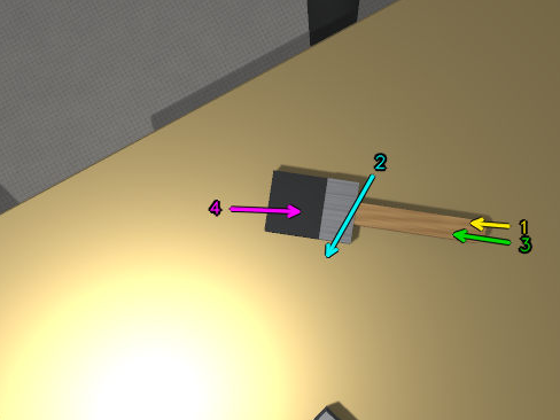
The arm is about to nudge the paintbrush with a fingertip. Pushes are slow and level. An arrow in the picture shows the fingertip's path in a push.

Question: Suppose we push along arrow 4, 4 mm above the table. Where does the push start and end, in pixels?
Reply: From [231, 208] to [298, 211]

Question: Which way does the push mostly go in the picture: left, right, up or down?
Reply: right

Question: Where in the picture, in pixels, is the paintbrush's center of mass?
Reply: [353, 213]

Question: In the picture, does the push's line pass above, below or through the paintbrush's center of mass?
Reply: Through it

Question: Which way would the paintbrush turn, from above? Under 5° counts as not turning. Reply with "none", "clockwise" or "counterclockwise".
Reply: none
